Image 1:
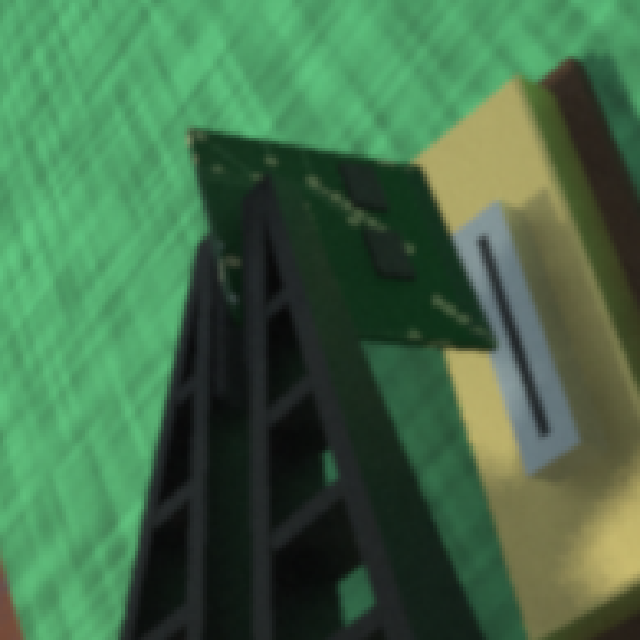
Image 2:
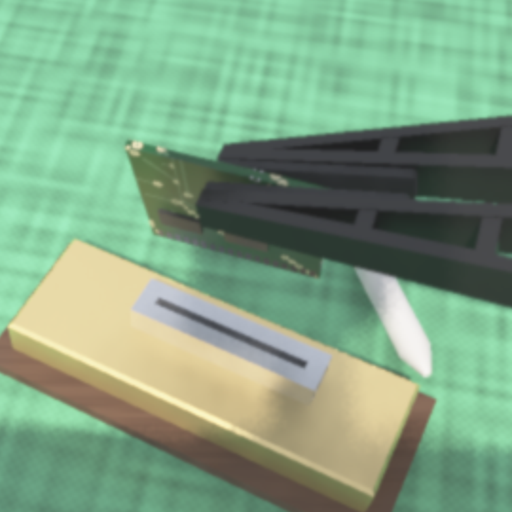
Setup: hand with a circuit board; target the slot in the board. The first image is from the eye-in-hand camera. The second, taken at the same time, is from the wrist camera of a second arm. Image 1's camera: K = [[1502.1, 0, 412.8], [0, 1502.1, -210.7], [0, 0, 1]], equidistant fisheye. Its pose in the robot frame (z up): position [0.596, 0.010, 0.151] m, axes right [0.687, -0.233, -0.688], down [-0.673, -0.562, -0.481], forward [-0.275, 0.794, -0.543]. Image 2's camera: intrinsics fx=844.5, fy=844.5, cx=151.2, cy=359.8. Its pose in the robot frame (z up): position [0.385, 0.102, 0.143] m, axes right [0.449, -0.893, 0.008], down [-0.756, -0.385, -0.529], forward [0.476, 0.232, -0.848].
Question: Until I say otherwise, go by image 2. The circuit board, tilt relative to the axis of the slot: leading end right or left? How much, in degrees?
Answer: 6 degrees right
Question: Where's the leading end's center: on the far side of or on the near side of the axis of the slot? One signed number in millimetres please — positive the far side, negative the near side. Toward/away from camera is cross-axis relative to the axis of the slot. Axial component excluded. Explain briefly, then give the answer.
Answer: Image 2: leading end at (235, 253), slot at (229, 332)
Image 1: leading end at (457, 254), slot at (512, 332)
Let g be the gap along the axis, d the offset away from image 2's camera, and s the offset to the right in image 2
s ≈ -1.3 mm
In image 2 it looks 17.0 mm out along the axis: 0.56 g + 0.83 d = 17.0
In image 1 it looks 11.5 mm out along the axis: 0.69 g - 0.29 d - 0.66 s = 11.5
Solving: g = 18.7 mm, d = 7.8 mm
Answer: 7.8
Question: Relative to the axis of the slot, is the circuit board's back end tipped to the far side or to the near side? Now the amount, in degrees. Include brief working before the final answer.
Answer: If it were straight, the circuit board would be seen about 40° from end-on
It's seen about 23° from end-on
Its back end leans 40 - 23 = 17° to the near side, so its leading end points to the far side
Answer: 17 degrees to the near side
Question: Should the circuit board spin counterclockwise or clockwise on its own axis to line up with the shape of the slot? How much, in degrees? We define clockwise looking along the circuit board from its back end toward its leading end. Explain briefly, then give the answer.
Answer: Across its leading end, its midline runs from (154, 232) to (320, 276)
Matched to the slot, that would run from (159, 222) to (316, 286)
So it's rolled about 8° counterclockwise
Answer: 8 degrees clockwise
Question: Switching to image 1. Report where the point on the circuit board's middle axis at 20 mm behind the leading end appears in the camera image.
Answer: (333, 238)
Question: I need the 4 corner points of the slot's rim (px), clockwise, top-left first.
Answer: (476, 240), (486, 233), (551, 432), (540, 439)
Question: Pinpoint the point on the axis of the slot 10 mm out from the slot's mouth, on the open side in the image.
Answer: (468, 315)
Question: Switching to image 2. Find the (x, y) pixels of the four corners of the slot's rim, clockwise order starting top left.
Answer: (158, 297), (308, 361), (304, 369), (154, 303)
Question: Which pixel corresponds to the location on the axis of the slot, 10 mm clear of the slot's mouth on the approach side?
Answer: (233, 306)
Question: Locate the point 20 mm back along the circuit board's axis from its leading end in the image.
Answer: (231, 213)
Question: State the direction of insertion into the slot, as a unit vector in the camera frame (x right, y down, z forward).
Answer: [-0.01, 0.53, 0.85]
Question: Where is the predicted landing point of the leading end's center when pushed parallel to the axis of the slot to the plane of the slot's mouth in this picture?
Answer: (228, 304)
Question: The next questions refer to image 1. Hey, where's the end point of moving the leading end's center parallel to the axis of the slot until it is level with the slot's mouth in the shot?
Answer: (539, 288)
